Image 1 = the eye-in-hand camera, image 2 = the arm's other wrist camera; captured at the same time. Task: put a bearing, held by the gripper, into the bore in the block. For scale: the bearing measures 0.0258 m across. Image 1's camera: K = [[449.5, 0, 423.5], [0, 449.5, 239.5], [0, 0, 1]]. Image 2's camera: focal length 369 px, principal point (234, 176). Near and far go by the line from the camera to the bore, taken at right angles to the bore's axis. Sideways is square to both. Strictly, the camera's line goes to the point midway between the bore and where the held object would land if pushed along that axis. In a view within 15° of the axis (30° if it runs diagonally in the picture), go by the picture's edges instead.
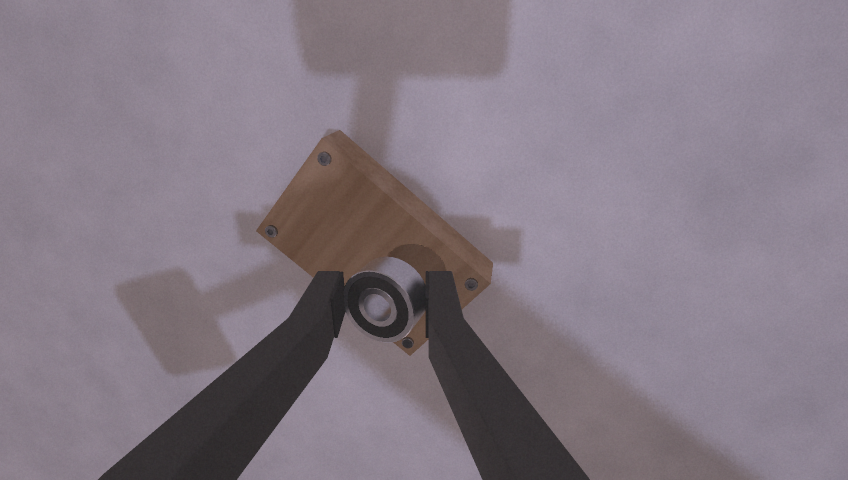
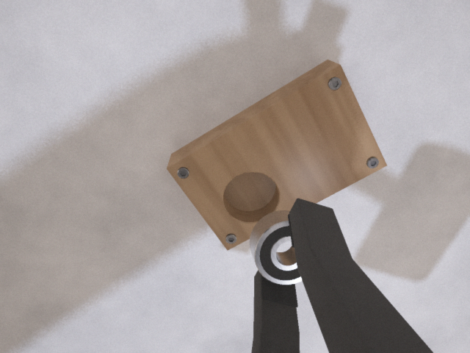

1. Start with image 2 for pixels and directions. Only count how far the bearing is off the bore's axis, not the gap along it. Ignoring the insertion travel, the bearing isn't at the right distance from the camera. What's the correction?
Bring it closer to the camera.

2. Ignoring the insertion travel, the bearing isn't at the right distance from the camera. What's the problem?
It's too far from the camera.

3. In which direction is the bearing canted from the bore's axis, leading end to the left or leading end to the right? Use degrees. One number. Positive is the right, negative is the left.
-7

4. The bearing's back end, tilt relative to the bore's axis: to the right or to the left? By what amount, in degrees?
7° right

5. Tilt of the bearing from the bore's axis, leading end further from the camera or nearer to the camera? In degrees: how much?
9° further

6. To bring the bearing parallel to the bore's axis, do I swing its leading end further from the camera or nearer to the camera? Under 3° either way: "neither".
Nearer

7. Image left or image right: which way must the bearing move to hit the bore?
Image left

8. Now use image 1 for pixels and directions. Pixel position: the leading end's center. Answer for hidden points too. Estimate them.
(392, 291)

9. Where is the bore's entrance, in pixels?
(414, 274)

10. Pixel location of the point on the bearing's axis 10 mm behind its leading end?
(379, 305)

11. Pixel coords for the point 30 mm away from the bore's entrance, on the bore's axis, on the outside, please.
(396, 312)

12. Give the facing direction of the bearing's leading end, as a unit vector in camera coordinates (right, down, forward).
[0.37, -0.35, 0.86]

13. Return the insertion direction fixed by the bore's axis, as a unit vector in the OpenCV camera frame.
[0.19, -0.39, 0.90]

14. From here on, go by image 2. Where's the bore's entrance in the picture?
(251, 198)

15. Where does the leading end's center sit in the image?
(281, 240)

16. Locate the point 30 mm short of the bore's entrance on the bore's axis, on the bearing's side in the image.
(257, 232)

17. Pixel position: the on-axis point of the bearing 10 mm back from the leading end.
(287, 251)

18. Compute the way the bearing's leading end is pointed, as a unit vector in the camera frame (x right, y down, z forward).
[-0.12, -0.23, 0.96]

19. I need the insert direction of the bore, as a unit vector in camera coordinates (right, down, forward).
[-0.04, -0.40, 0.91]

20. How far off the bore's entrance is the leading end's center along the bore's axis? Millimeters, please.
32.2 mm

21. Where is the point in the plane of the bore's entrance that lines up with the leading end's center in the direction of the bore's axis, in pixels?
(270, 203)

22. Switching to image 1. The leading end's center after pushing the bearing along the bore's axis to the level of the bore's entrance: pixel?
(412, 252)
